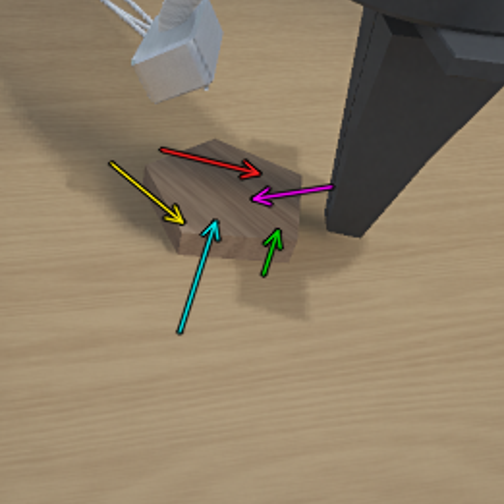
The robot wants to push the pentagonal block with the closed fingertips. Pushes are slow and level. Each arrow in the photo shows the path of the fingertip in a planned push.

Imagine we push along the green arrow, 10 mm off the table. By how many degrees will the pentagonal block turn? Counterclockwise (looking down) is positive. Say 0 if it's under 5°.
17
